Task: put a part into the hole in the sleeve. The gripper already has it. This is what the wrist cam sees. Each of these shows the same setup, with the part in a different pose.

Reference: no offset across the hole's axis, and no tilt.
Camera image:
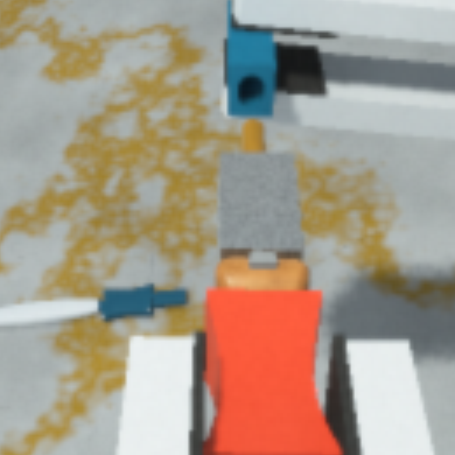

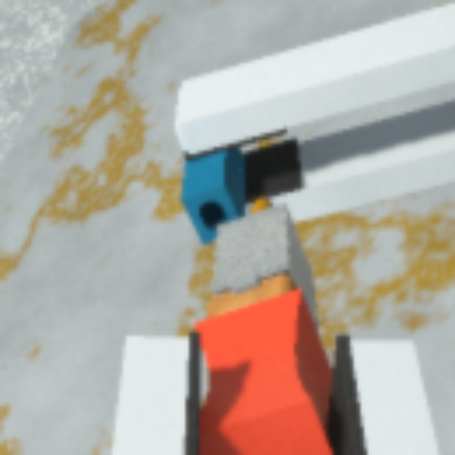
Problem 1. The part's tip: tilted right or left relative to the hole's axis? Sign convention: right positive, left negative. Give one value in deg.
1
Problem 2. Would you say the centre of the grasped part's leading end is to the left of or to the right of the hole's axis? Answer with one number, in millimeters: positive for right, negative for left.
8.9
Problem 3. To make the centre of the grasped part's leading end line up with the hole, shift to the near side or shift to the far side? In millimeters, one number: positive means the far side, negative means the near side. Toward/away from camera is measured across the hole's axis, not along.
4.1
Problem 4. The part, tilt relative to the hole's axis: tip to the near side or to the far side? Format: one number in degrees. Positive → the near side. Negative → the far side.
-9
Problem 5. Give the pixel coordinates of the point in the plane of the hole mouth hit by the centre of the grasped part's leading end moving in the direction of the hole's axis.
(264, 196)

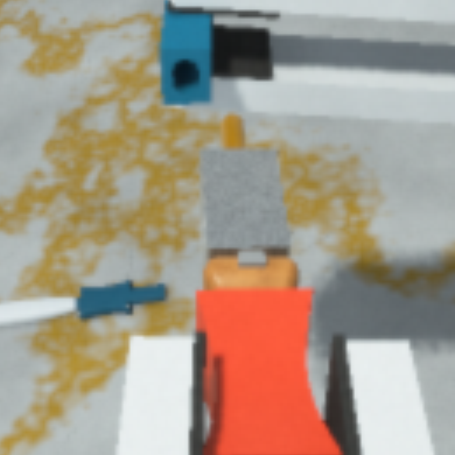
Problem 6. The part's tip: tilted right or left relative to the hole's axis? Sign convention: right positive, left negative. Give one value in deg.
-3
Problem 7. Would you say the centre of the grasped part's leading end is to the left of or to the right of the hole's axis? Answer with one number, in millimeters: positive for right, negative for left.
7.8
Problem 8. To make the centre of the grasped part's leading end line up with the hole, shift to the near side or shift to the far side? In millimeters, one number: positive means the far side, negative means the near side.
-5.2
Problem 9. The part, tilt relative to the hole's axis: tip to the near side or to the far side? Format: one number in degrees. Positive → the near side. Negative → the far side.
0
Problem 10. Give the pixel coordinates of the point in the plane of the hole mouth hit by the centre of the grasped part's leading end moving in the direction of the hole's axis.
(231, 106)

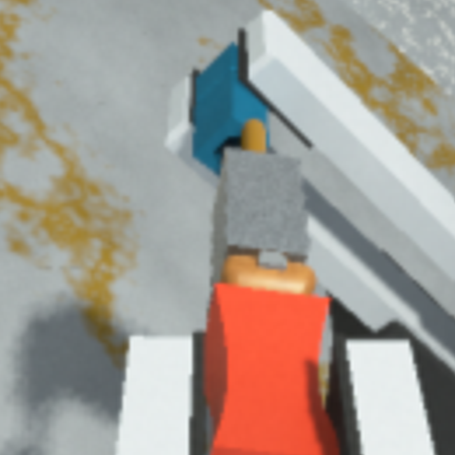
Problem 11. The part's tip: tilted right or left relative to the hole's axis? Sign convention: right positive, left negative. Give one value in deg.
0
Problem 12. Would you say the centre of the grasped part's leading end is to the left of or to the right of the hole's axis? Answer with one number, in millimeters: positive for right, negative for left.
3.7
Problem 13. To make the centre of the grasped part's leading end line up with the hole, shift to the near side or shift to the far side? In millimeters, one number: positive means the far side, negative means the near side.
4.1
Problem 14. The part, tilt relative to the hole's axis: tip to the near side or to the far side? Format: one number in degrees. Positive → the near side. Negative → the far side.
0
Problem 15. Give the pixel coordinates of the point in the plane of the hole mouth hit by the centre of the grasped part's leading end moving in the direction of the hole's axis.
(252, 128)

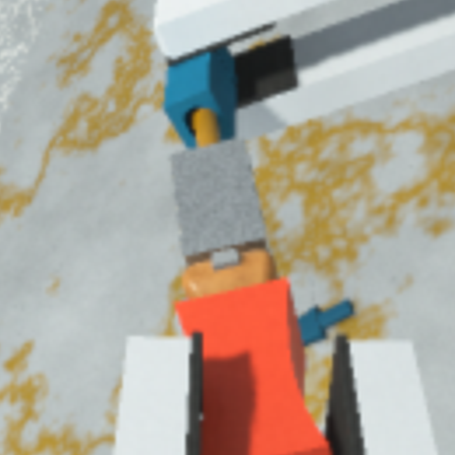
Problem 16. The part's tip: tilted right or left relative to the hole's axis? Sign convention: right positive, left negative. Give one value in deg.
-6
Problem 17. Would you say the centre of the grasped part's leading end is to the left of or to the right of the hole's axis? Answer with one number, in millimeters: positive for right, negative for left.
0.9
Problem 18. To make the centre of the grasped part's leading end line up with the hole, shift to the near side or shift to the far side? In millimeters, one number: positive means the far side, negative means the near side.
0.9
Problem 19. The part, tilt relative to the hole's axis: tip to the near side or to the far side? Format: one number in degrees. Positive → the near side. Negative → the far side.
2
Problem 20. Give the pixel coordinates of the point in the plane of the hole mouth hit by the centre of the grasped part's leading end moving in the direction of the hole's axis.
(205, 118)

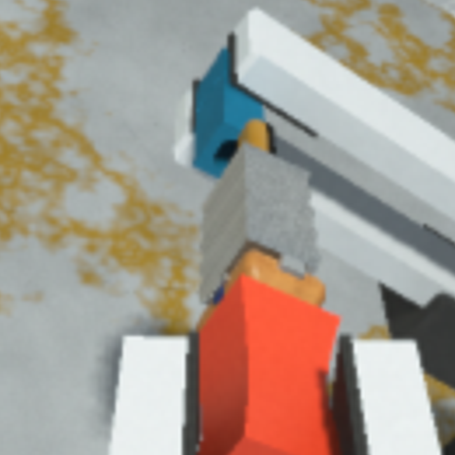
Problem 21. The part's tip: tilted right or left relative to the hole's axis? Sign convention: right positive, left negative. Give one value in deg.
0
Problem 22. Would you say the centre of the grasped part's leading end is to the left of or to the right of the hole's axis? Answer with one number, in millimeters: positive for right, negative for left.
3.9
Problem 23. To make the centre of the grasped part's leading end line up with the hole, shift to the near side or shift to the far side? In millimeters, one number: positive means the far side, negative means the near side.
5.7
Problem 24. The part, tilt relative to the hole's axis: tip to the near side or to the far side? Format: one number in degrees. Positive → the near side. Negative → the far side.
0
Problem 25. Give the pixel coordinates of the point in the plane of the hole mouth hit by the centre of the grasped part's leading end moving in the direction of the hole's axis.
(252, 124)

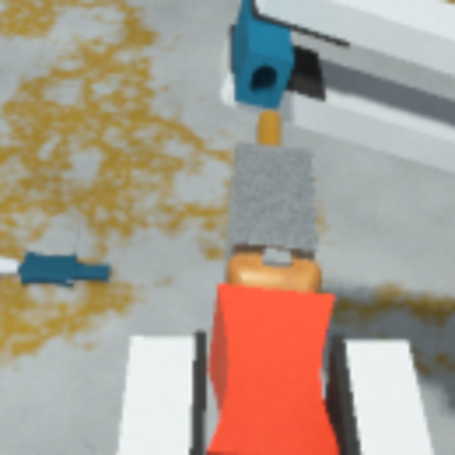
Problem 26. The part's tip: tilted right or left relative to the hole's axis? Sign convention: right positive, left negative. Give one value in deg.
2
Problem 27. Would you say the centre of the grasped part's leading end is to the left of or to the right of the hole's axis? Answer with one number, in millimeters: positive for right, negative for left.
0.4
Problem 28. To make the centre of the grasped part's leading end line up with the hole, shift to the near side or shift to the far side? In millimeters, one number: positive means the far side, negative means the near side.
1.3
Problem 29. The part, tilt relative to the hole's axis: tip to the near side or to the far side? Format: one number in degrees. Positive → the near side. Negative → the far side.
2
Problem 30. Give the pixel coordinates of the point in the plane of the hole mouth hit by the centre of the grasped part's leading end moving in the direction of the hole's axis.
(265, 74)

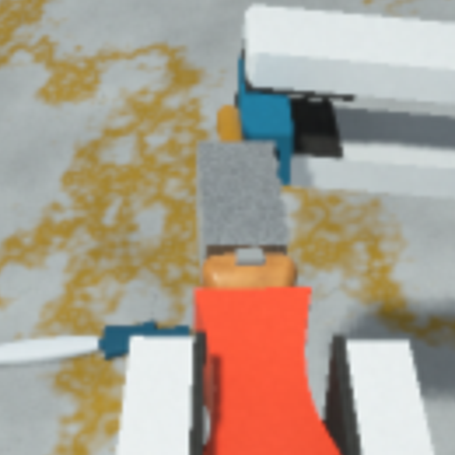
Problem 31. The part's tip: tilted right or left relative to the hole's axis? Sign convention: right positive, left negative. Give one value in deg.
-2
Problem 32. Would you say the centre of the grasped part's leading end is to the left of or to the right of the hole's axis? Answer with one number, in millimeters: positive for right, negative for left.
-5.8
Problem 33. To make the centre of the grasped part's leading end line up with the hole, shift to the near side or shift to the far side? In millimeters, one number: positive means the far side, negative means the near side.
8.8
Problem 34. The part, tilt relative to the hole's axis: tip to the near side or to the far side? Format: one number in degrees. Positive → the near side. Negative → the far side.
2
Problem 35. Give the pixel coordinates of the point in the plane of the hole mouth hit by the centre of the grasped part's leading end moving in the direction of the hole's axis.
(228, 116)
